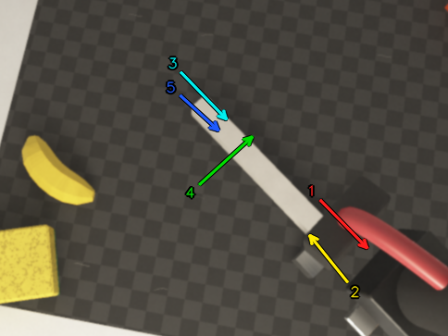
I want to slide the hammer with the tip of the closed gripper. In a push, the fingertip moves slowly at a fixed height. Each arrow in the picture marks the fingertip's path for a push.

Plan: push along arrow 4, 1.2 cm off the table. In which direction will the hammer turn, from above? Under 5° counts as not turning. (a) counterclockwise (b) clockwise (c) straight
b
